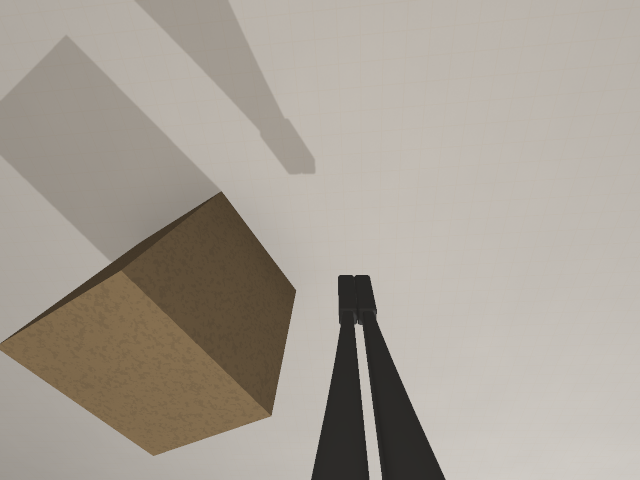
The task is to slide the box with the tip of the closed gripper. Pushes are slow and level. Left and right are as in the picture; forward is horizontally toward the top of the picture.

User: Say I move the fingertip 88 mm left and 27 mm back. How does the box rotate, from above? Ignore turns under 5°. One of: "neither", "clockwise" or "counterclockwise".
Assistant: neither
